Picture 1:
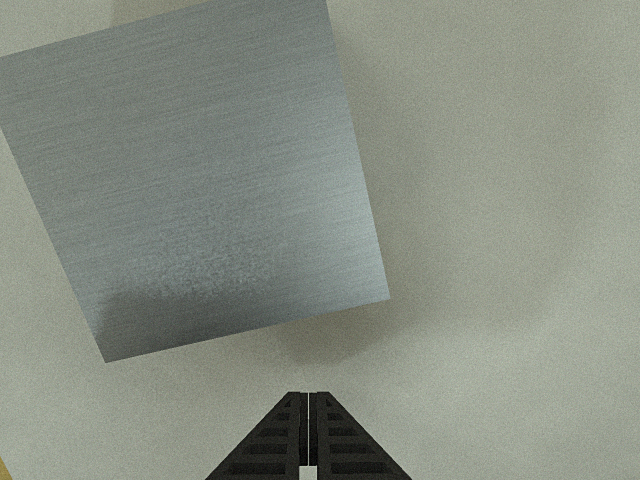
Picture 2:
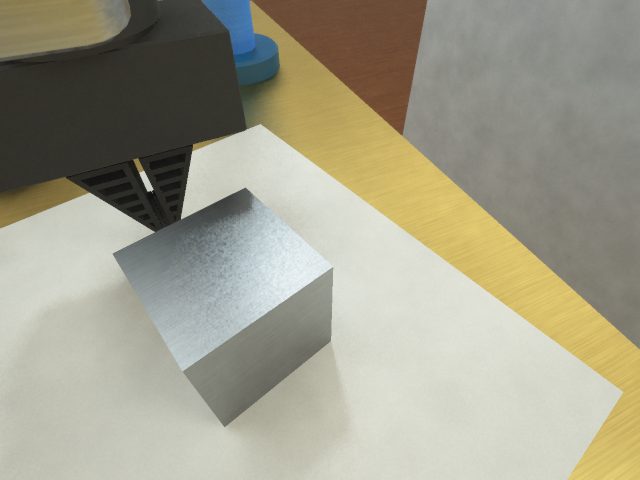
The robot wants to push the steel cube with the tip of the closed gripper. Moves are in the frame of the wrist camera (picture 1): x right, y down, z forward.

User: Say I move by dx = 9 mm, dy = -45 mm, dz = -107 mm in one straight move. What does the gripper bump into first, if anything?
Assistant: Nothing
